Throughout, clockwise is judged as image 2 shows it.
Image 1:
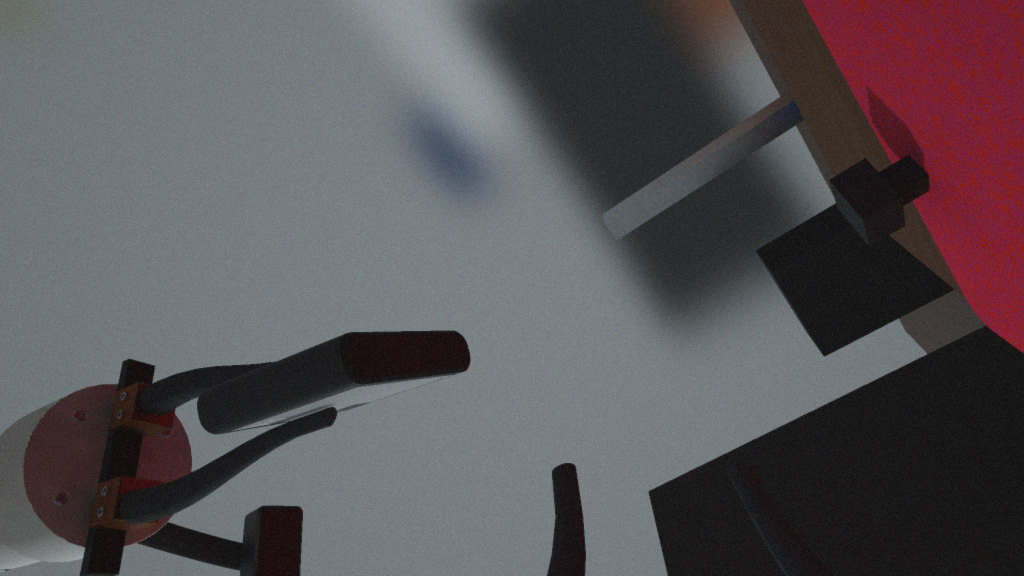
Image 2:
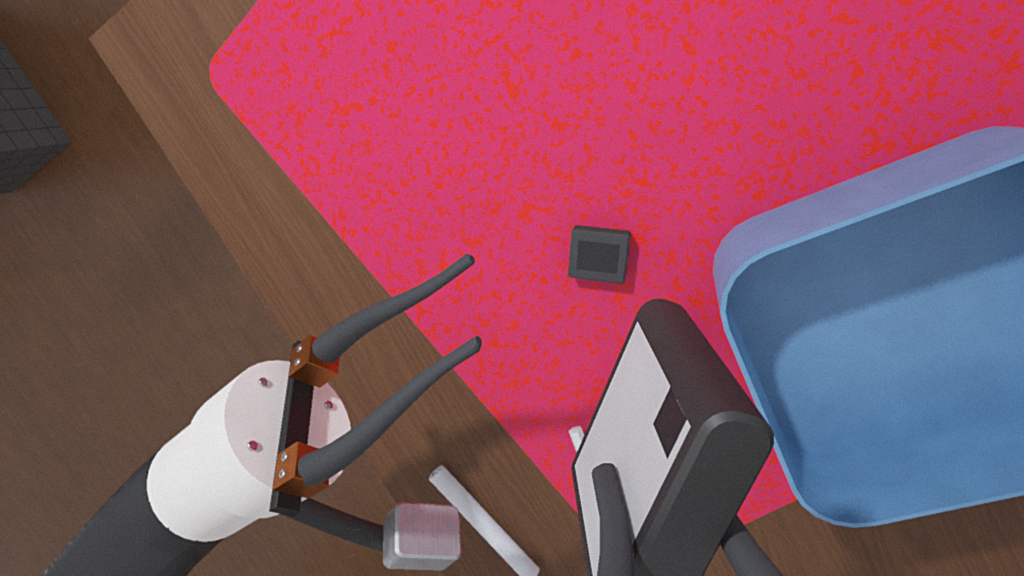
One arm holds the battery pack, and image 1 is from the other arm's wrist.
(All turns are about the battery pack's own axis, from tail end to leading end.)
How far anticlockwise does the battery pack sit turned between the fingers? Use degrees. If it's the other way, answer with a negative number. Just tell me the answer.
-19.3

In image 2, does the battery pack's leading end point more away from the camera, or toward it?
away

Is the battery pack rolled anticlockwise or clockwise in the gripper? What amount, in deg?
clockwise, 19.3 degrees
